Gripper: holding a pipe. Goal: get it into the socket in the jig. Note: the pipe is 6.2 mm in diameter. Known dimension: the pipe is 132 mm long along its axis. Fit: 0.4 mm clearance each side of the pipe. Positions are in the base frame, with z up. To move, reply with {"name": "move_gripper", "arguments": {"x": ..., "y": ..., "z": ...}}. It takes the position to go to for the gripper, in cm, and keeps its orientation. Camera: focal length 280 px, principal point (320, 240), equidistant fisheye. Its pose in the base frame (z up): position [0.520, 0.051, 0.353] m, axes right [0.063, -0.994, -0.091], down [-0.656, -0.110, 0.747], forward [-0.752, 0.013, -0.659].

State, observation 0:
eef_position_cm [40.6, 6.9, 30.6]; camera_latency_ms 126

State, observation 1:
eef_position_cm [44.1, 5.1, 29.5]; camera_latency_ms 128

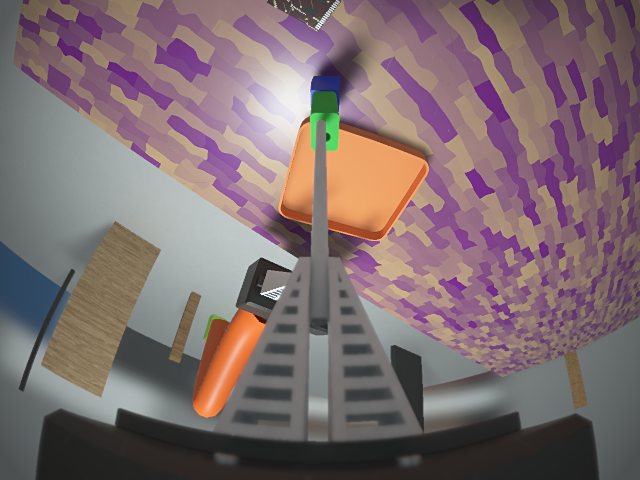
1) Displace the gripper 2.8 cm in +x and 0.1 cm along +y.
{"name": "move_gripper", "arguments": {"x": 46.9, "y": 5.2, "z": 29.5}}
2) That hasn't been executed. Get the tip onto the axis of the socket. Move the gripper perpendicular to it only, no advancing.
{"name": "move_gripper", "arguments": {"x": 43.0, "y": 4.7, "z": 29.5}}
